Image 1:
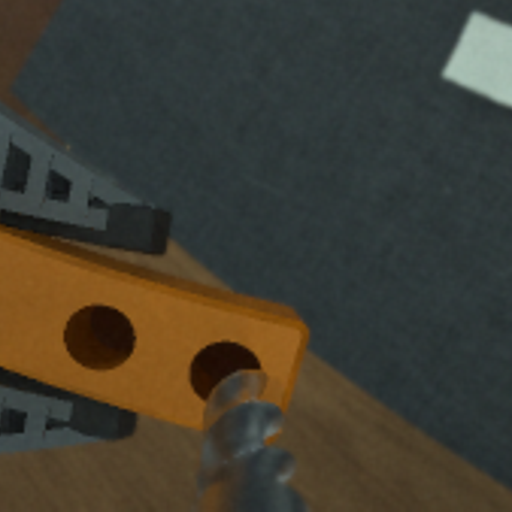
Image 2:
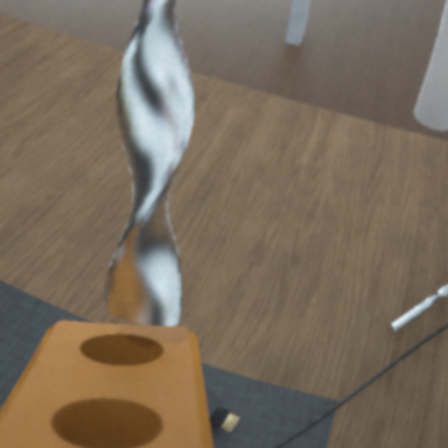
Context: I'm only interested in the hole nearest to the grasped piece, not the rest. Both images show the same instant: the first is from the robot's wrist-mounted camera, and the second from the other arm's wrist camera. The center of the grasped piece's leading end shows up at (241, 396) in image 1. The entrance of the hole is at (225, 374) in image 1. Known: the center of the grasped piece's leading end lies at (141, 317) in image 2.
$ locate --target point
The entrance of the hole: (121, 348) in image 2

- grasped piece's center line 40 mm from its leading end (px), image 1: (246, 476)
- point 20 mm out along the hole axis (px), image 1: (223, 399)
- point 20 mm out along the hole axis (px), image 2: (129, 170)
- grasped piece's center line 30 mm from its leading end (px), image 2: (157, 50)
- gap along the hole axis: 3.0 mm
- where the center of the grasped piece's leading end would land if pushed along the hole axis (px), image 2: (140, 340)
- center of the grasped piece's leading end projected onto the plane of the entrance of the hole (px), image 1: (241, 392)
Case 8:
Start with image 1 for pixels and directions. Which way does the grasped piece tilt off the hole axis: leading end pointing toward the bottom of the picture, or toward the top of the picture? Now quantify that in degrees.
up, 1 degree
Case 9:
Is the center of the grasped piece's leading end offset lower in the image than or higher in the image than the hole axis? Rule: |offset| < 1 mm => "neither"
lower
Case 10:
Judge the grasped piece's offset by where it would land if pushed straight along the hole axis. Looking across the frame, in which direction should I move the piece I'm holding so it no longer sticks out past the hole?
To the left.
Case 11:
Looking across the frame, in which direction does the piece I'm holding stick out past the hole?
To the right.
